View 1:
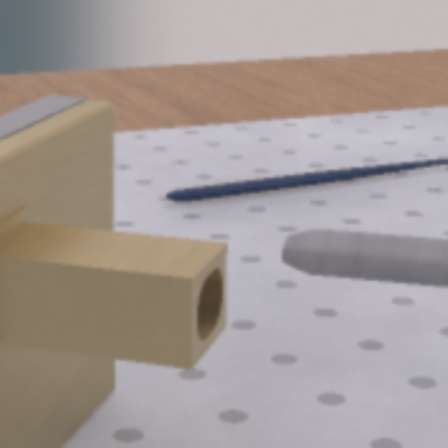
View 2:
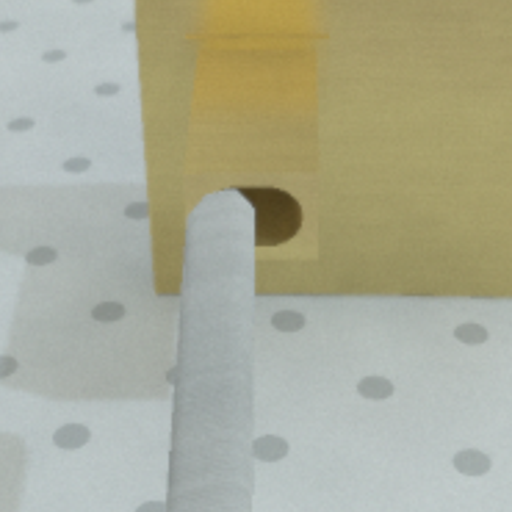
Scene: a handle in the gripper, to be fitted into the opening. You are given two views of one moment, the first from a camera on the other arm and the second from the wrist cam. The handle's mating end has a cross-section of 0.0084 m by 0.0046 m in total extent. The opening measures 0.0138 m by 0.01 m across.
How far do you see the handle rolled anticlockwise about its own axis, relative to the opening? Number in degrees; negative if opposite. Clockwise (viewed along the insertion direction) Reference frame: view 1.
16

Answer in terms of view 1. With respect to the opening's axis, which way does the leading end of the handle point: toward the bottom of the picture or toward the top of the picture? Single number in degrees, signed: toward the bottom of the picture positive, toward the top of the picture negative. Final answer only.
1

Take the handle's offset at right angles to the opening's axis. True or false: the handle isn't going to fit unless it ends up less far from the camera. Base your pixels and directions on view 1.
False

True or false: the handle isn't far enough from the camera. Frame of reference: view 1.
True

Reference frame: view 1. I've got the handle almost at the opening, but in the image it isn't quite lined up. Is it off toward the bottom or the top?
top

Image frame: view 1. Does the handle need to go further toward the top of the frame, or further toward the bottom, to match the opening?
Further toward the bottom
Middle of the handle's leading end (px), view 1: (285, 248)
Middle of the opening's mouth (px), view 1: (210, 304)
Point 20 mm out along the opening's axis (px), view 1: (337, 319)
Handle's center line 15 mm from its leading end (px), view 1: (386, 257)
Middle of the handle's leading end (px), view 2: (221, 200)
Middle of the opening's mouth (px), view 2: (252, 217)
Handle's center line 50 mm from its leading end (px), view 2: (209, 488)
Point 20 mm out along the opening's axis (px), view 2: (248, 307)
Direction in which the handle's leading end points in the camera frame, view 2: [-0.02, -0.76, 0.64]
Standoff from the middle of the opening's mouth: 12.6 mm
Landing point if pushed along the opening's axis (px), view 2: (225, 147)
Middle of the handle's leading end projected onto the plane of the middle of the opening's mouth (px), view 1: (204, 240)
